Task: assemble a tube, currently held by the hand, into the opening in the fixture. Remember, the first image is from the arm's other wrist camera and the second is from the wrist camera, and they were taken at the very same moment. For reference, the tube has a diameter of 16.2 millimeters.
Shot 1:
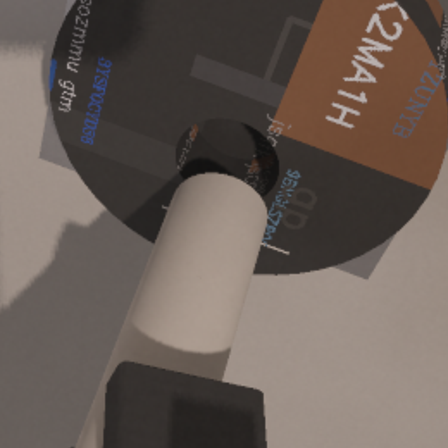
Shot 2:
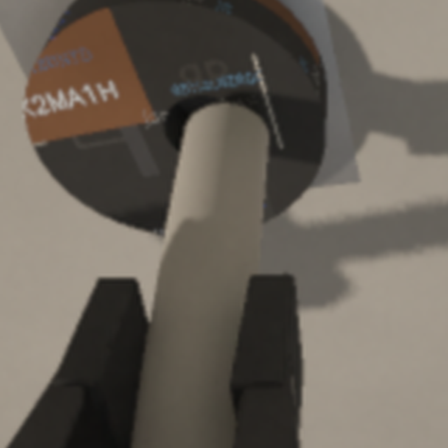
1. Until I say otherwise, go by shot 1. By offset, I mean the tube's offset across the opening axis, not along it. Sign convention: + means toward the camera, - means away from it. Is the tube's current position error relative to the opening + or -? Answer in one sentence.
The error is -.
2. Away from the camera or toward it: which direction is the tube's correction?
Toward the camera.
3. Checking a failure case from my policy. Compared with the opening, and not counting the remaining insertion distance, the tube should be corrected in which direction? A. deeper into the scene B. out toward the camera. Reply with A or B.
B
